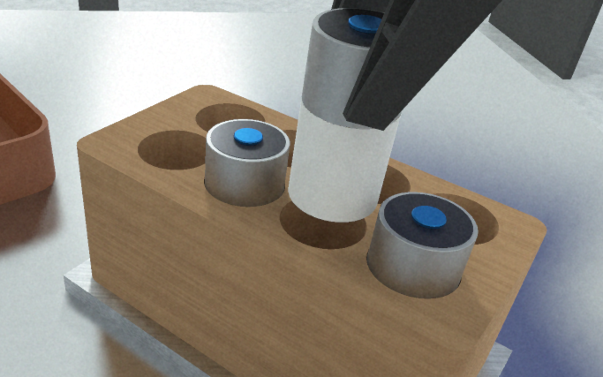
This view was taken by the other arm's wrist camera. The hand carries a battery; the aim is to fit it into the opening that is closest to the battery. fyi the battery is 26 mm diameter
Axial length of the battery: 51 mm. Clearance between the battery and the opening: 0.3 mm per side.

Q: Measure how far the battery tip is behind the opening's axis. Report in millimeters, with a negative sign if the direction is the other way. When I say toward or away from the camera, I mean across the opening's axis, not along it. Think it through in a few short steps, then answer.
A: Tip at (332, 194), opening at (323, 221)
Gap along the axis ≈ 10.8 mm
Pushed straight in, it lands at (327, 224)
Its miss has a component of 2.4 px toward the viewer
Scale that way ≈ 1.97 px/mm
Offset = 2.4 / 1.97 = 1.2 mm
Answer: -1.2

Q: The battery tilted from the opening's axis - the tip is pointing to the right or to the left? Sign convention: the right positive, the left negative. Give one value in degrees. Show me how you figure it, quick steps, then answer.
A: Tip at (332, 194)
50 mm back along its center line: (366, 26)
If it were straight, that would be at (364, 24)
The difference has a component of 2.3 px to the right
At about 4.21 px/mm, that's 2.3 / 4.21 = 0.5 mm
Its rear end leans asin(0.5 / 50) = 1° that way, so its tip points to the left
Answer: -1

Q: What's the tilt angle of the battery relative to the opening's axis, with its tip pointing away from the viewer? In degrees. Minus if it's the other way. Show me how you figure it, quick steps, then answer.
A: If it were straight, the battery would be seen about 56° from end-on
It's seen about 55° from end-on
Its rear end leans 56 - 55 = 1° toward the viewer, so its tip points away from the viewer
Answer: 1
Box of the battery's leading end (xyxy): [288, 169, 376, 223]
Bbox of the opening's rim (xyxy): [279, 195, 366, 249]
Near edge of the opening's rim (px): (317, 248)
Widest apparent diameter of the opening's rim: 88 px
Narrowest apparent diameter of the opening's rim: 52 px
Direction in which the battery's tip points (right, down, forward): [-0.07, 0.77, 0.64]
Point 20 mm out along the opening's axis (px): (333, 165)
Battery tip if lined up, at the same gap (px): (328, 191)
